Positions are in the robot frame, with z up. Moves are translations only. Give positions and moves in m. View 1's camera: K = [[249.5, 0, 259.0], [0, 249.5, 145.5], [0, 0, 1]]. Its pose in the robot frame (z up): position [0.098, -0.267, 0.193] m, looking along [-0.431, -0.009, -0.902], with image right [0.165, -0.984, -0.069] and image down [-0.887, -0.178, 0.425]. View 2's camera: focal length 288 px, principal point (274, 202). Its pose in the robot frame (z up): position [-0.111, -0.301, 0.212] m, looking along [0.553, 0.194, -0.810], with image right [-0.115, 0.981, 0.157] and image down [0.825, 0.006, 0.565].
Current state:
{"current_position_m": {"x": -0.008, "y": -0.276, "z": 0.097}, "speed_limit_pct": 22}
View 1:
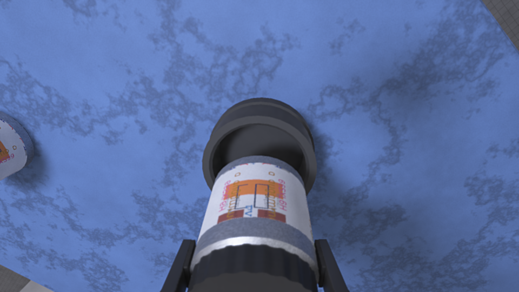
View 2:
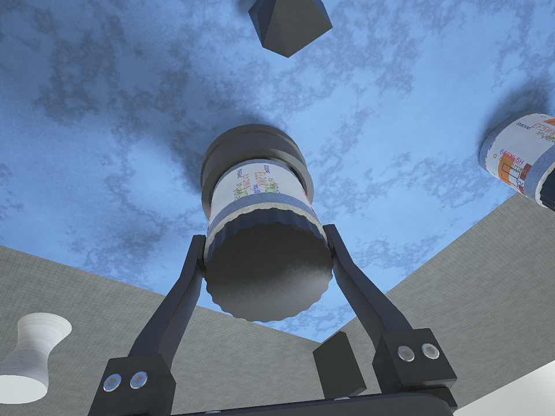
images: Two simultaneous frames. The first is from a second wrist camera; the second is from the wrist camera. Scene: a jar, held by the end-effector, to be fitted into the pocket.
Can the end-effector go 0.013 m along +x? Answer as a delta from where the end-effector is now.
{"x": 0.013, "y": 0.000, "z": 0.000}

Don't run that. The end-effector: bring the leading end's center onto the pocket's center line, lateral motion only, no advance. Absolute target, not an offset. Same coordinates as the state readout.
{"x": 0.000, "y": -0.273, "z": 0.097}
